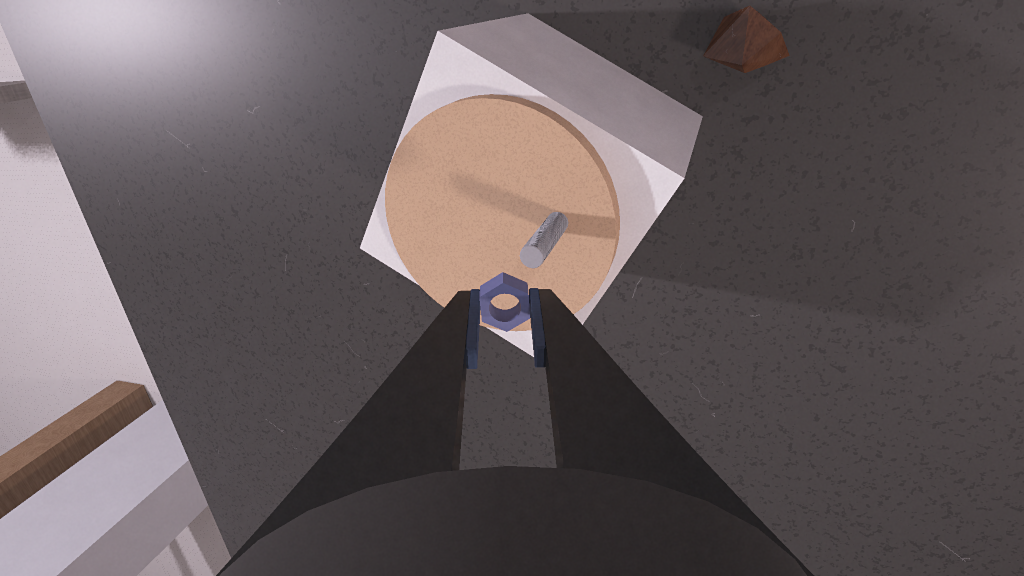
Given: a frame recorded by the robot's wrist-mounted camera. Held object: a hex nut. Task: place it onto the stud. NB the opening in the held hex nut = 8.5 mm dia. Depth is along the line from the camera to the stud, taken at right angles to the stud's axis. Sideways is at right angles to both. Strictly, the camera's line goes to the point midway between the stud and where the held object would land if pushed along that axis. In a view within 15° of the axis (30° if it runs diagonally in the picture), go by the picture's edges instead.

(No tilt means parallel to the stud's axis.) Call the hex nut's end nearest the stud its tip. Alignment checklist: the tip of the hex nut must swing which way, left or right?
right
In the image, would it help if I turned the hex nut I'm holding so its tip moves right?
Yes
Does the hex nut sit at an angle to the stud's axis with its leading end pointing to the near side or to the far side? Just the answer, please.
far side
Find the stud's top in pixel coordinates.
(531, 257)
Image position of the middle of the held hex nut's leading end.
(504, 295)
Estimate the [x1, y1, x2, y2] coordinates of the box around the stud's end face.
[519, 245, 543, 268]
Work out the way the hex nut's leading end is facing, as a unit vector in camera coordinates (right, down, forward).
[-0.02, -0.46, 0.89]
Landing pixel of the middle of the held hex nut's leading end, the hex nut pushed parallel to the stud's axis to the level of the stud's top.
(532, 258)
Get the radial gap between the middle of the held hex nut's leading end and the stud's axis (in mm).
0.5 mm
